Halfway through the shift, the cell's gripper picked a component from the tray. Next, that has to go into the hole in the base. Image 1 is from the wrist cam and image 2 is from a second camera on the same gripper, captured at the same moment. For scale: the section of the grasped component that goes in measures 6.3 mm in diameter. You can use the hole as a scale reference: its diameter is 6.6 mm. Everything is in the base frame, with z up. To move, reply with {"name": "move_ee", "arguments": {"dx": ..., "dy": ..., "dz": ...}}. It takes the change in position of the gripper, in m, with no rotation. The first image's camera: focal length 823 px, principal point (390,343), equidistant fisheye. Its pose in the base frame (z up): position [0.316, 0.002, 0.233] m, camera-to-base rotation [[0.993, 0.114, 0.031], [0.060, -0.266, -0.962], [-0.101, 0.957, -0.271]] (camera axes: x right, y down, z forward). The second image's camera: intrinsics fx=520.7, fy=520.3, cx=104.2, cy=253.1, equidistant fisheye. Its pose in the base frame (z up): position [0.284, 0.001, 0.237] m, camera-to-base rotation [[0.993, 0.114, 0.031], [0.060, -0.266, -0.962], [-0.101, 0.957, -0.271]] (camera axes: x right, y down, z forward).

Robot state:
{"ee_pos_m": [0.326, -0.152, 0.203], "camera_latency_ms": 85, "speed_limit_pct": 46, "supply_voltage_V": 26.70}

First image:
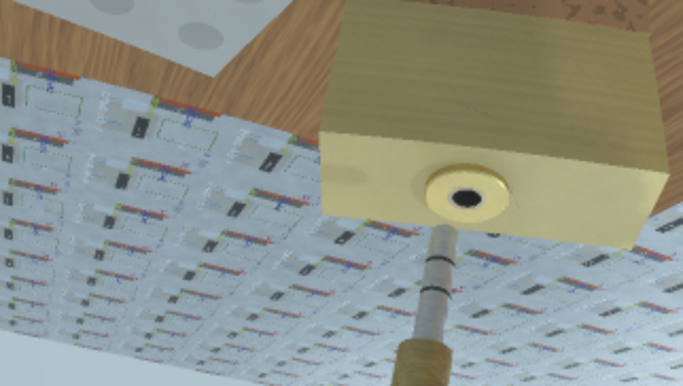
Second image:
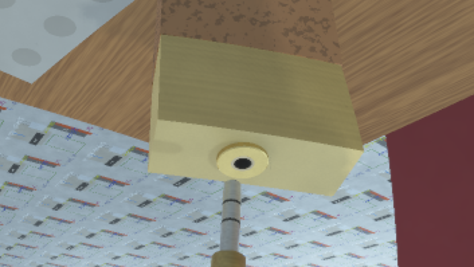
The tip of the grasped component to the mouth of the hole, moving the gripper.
{"name": "move_ee", "arguments": {"dx": 0.004, "dy": -0.002, "dz": -0.009}}

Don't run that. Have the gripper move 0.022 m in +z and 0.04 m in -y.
{"name": "move_ee", "arguments": {"dx": 0.000, "dy": -0.040, "dz": 0.022}}

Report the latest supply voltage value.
26.70 V
